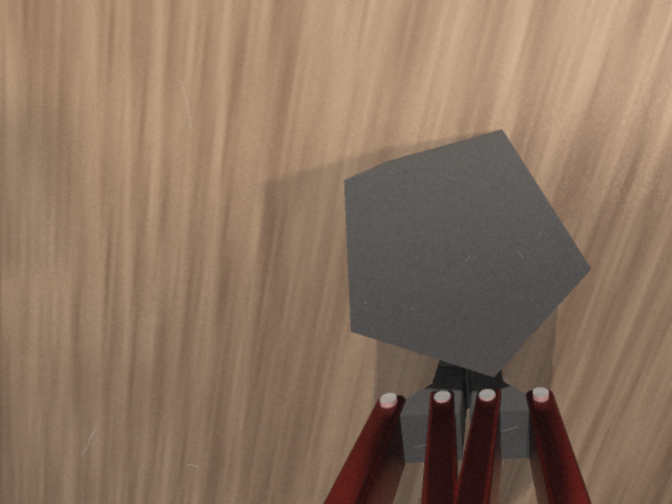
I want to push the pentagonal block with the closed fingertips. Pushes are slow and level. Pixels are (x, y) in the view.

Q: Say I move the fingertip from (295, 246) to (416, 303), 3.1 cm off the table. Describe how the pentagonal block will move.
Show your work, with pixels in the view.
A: In the view, it goes mostly right.
The center of mass is at (463, 239). Projected to the push's height, it's at (461, 248).
The push's line passes below the center of mass.
Pushing right, below the center of mass, turns it counterclockwise.
Answer: It slides, and turns counterclockwise by about 25° (seen from above).
